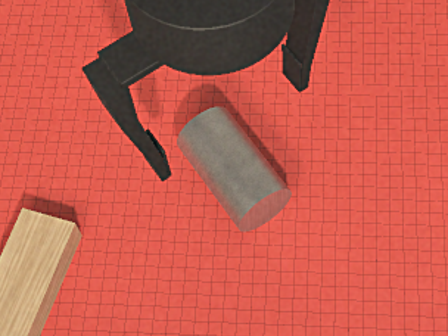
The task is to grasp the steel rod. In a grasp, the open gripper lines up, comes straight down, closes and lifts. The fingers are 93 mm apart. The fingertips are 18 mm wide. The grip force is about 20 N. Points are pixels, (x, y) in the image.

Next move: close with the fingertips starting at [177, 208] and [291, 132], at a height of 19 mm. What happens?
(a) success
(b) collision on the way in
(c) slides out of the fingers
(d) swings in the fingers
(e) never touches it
a
